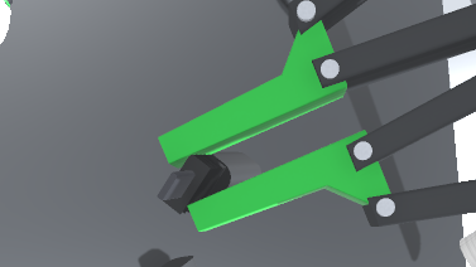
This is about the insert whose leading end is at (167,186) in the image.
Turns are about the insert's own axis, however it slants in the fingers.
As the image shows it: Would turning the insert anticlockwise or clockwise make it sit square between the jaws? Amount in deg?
clockwise, 30 degrees
